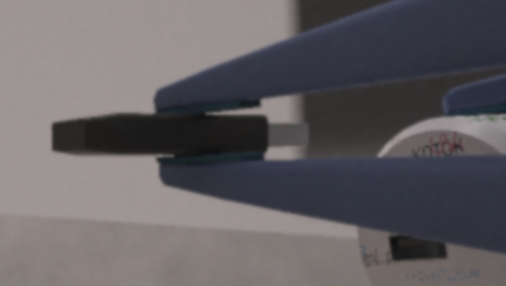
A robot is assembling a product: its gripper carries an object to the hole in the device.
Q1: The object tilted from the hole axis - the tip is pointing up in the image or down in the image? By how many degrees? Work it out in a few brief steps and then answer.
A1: Tip at (288, 135)
30 mm back along its center line: (160, 135)
If it were straight, that would be at (160, 142)
The difference has a component of 6.4 px up in the image
At about 5.28 px/mm, that's 6.4 / 5.28 = 1.2 mm
Its rear end leans asin(1.2 / 30) = 2° that way, so its tip points down in the image
=> down, 2°
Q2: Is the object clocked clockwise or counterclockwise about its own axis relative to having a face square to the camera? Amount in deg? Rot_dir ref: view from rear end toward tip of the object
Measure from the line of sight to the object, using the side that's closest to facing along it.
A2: counterclockwise, 2°
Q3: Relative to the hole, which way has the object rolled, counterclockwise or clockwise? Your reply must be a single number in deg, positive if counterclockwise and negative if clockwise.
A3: -9
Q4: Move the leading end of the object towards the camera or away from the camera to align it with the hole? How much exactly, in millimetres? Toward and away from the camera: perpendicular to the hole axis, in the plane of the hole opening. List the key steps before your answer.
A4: Tip at (288, 135), hole at (416, 246)
Gap along the axis ≈ 10.3 mm
Pushed straight in, it lands at (328, 134)
Its miss has a component of 75.9 px away from the camera
Scale that way ≈ 3.93 px/mm
Offset = 75.9 / 3.93 = 19.3 mm
=> towards, 19.3 mm
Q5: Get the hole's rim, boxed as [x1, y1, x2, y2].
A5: [388, 230, 447, 261]
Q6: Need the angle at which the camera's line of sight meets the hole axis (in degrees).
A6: 43°
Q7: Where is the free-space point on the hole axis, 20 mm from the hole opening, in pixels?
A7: (331, 257)
